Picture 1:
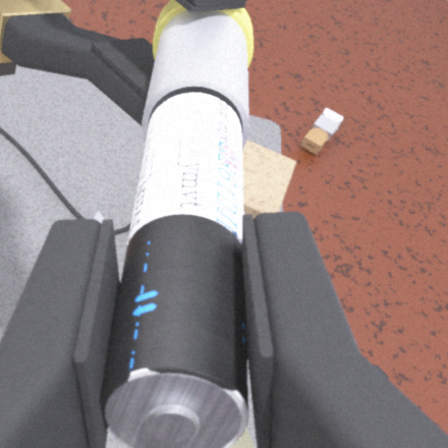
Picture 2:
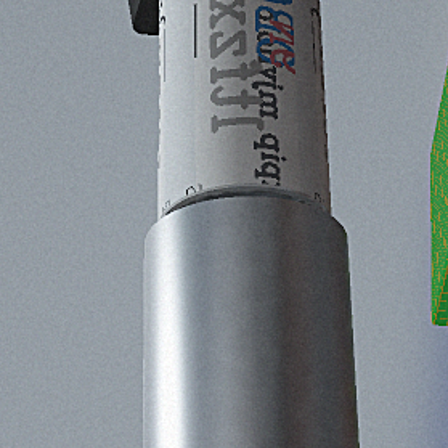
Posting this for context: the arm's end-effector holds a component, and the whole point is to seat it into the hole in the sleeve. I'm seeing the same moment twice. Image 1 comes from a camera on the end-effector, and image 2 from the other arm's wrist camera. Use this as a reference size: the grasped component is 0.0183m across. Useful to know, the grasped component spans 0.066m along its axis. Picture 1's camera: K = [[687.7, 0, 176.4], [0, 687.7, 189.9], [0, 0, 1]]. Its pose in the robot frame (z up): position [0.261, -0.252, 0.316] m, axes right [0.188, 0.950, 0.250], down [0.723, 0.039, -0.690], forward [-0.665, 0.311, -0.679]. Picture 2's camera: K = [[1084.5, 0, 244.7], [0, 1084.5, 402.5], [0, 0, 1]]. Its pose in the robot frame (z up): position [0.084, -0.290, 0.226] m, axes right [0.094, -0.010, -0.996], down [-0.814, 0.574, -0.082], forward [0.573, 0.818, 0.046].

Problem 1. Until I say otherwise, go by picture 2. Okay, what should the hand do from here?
It's lined up and straight, so push it straight in.
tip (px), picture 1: (194, 133)
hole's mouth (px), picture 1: (195, 128)
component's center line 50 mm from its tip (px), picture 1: (180, 325)
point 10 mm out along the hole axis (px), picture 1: (192, 156)
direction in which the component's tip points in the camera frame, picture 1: [0.06, -0.60, 0.80]
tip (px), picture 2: (245, 230)
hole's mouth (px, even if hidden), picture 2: (246, 246)
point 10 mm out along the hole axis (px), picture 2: (244, 162)
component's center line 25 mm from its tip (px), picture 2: (240, 31)
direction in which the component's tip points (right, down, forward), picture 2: [0.02, 0.95, -0.32]
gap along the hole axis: 1.8 mm
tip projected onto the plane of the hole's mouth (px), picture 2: (245, 246)
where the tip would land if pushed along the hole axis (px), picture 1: (195, 128)
